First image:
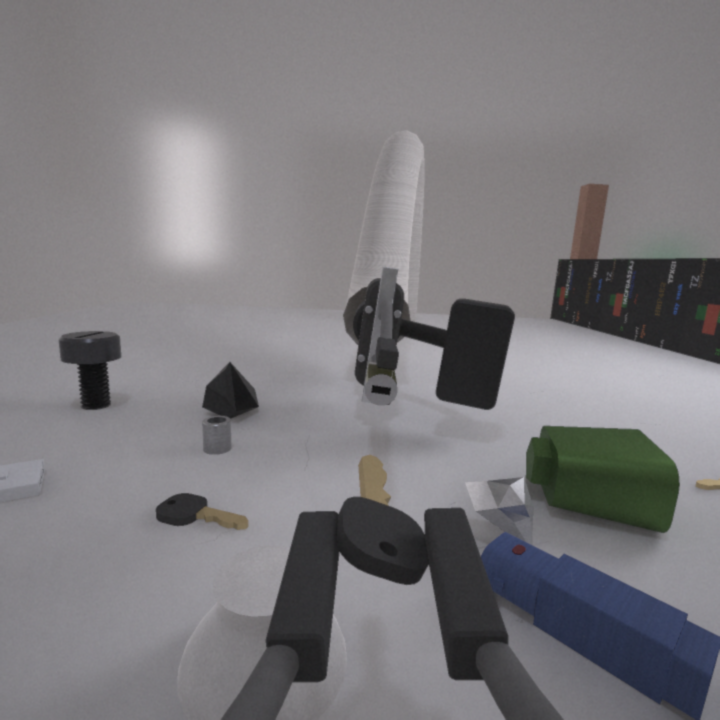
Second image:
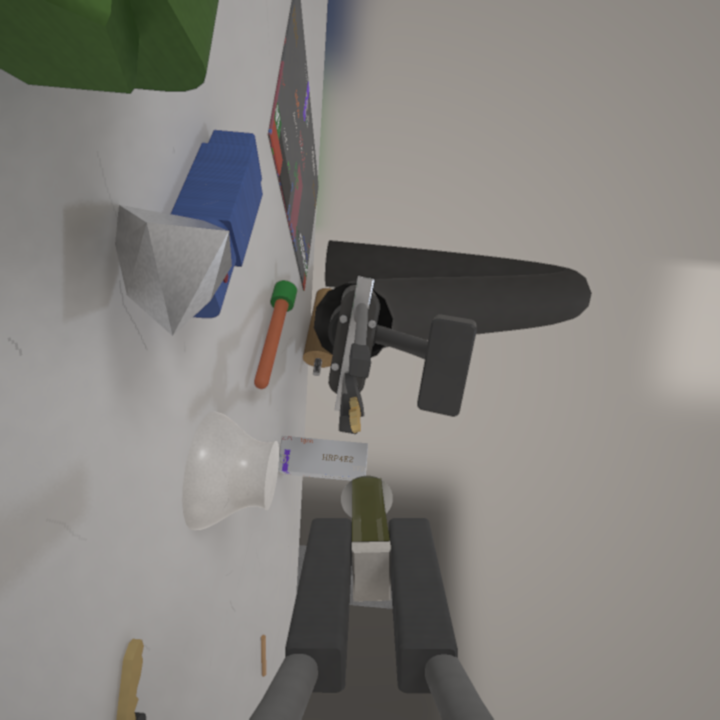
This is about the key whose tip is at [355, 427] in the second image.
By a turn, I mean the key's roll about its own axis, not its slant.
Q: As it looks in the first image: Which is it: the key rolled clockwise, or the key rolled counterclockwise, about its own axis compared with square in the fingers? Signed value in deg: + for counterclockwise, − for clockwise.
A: -26
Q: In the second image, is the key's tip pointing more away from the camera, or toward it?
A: Toward
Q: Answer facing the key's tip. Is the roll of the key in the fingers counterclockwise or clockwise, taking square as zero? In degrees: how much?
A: Counterclockwise, 26°
